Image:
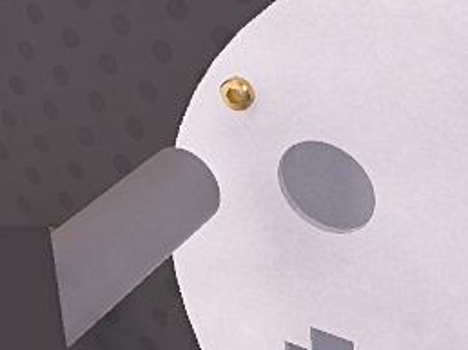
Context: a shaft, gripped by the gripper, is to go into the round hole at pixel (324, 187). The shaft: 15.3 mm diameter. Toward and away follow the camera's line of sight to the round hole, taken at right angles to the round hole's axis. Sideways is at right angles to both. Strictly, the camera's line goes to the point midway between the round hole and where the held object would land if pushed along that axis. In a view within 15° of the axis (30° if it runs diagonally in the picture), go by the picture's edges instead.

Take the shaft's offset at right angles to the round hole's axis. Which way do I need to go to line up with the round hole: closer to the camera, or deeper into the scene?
Closer to the camera.

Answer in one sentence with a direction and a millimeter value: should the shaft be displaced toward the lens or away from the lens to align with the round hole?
It should be displaced 9 mm toward the lens.

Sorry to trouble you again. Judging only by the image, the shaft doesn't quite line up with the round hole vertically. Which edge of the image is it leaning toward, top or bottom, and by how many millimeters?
Top, 17 mm

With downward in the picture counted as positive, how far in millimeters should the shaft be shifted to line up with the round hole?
+17 mm
